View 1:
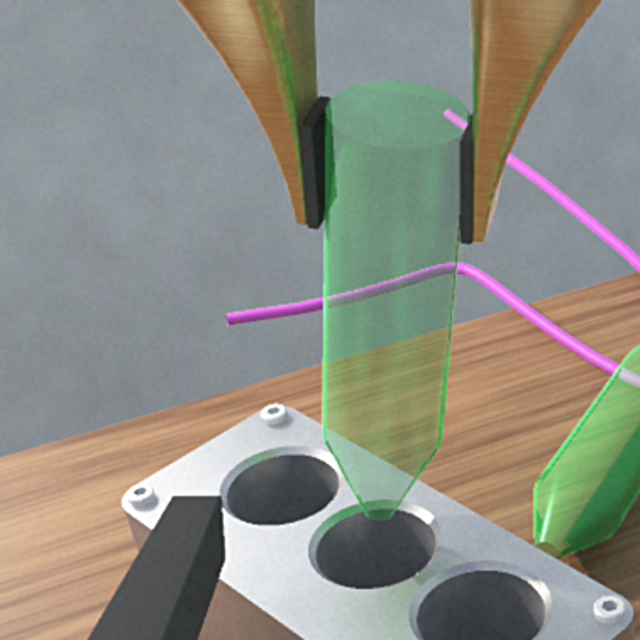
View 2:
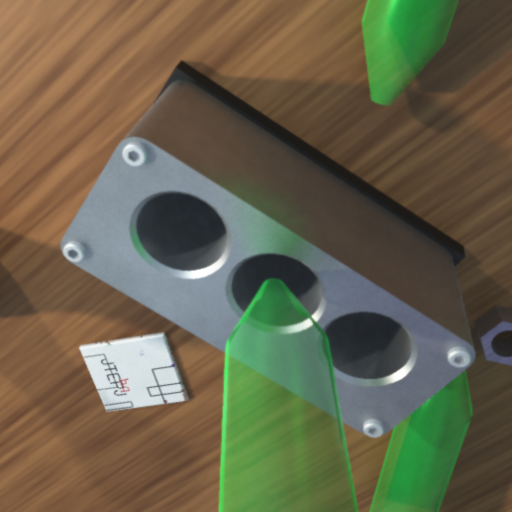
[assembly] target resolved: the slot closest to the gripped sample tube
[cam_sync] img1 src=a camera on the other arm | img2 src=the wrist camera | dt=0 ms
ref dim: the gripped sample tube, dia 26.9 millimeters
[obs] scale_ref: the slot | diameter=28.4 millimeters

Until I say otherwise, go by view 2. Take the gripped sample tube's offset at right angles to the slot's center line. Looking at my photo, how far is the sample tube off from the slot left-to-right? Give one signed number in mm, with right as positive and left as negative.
-1.1 mm
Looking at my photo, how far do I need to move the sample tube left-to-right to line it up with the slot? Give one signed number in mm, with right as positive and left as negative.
+1.1 mm
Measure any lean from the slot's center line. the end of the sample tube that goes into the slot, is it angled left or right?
left
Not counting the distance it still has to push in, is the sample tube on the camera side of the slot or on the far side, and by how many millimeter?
On the camera side, 6.4 mm.
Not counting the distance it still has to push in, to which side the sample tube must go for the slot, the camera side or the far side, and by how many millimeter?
To the far side, 6.4 mm.
